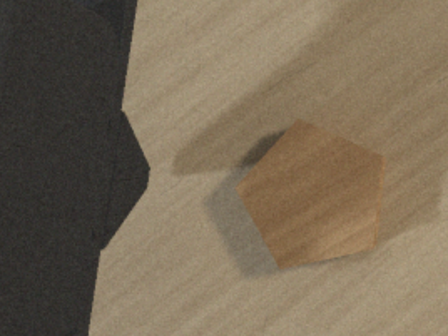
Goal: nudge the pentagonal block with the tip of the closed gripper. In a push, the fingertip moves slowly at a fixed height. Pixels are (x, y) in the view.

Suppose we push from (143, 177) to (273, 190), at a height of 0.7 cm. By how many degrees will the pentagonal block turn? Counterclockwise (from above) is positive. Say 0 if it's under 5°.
0
